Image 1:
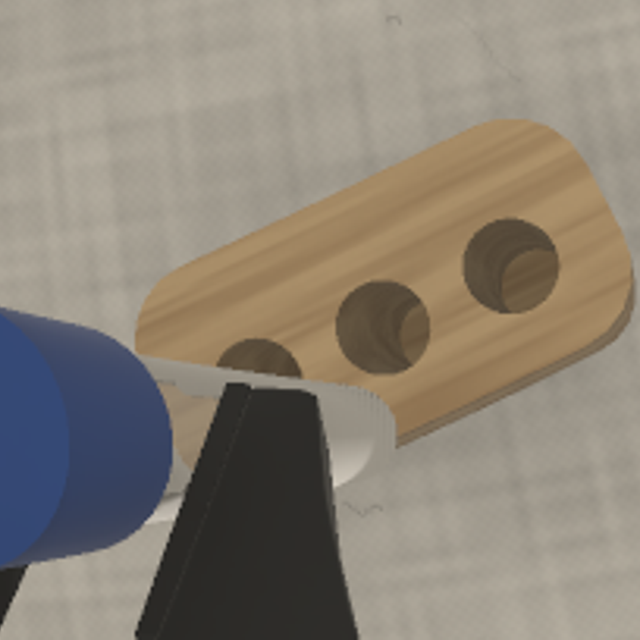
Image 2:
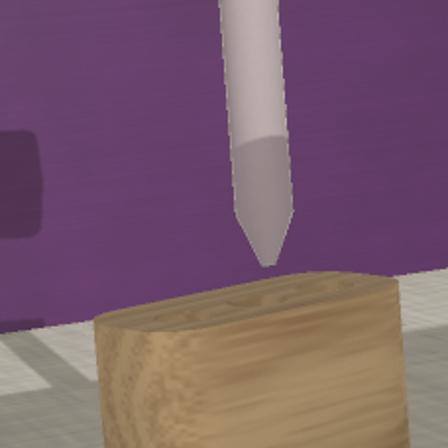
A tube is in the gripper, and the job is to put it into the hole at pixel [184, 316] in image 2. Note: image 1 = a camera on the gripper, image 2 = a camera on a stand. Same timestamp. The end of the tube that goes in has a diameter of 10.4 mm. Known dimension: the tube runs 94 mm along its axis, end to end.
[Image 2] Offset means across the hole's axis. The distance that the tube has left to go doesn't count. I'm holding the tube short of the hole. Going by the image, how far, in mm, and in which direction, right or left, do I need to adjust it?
16 mm, left
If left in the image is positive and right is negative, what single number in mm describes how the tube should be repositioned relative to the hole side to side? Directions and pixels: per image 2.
+16 mm
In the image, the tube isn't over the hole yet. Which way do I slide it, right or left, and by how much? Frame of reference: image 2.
Left, 16 mm
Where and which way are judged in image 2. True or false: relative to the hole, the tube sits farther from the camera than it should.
False
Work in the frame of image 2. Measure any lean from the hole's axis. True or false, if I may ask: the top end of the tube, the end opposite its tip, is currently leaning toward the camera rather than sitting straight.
False
